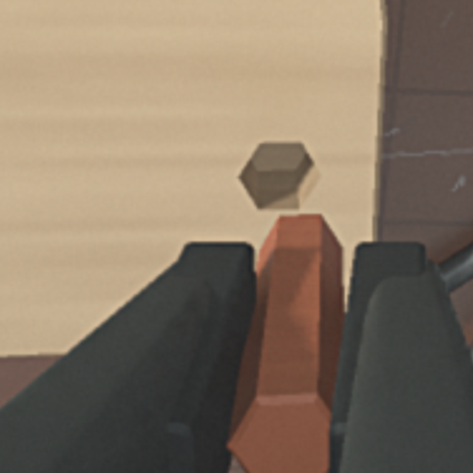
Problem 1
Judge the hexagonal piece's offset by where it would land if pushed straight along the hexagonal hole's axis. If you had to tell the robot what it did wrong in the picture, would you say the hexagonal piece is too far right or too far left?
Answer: I'd say it's too far right.

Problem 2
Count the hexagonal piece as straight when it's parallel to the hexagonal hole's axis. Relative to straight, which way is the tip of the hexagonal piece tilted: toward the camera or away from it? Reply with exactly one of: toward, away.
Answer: away

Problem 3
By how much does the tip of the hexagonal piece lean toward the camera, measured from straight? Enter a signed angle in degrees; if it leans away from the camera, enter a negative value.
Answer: -4°

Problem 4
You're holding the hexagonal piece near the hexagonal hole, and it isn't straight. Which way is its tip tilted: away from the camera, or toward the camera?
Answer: away

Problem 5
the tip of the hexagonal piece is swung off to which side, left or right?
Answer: right
